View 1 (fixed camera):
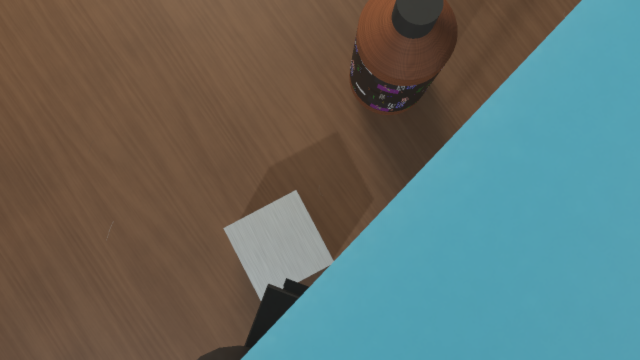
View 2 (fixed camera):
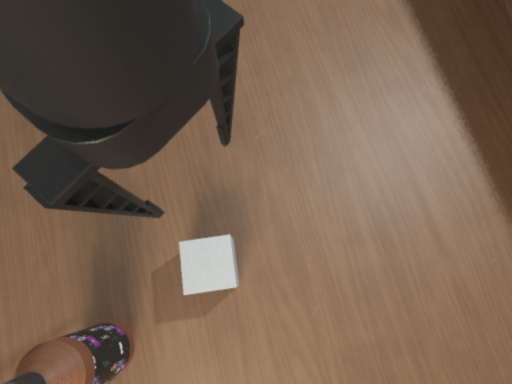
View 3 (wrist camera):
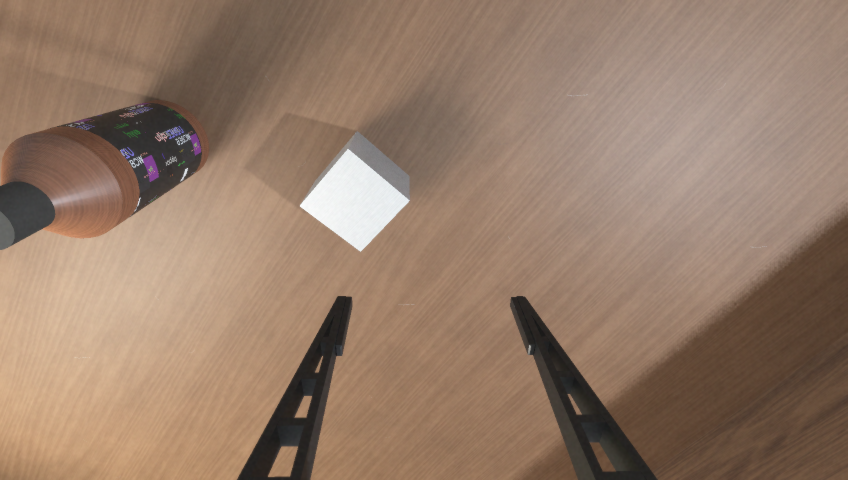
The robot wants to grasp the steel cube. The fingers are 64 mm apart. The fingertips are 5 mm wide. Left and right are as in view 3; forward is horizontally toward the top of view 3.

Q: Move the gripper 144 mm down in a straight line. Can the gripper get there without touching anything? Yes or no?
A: Yes
